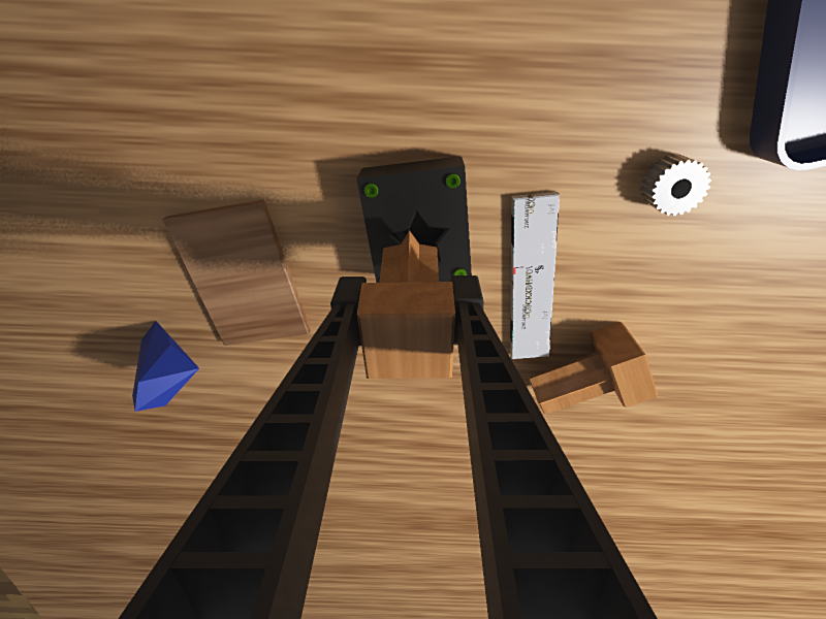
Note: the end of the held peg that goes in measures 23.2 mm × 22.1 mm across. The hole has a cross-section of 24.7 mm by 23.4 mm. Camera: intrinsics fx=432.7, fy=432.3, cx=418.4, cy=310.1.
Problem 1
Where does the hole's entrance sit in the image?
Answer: (419,241)
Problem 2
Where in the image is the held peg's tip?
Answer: (410,254)
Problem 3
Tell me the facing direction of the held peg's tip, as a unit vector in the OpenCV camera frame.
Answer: [0.00, -0.65, 0.76]
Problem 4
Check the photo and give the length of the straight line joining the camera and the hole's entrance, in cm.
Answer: 19.9 cm
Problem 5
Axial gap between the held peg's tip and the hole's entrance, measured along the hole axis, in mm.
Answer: 8.8 mm
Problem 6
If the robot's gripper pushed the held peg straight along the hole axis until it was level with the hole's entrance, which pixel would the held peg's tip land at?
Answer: (410,246)
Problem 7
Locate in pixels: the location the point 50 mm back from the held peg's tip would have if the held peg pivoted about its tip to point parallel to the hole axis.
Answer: (406,313)
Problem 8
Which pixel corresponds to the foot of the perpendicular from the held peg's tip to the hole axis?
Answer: (419,248)
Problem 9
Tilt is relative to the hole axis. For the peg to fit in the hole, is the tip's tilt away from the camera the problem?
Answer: No
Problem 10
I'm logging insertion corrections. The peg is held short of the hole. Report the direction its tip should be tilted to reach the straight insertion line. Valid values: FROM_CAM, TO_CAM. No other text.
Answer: FROM_CAM
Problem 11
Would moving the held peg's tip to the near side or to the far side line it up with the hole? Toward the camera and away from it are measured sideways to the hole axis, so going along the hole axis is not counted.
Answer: Near side
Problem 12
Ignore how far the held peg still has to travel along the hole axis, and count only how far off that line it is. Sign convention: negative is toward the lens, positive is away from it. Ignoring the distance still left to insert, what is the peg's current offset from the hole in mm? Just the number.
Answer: 2.8
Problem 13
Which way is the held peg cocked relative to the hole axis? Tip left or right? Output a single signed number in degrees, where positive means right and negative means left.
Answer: -1
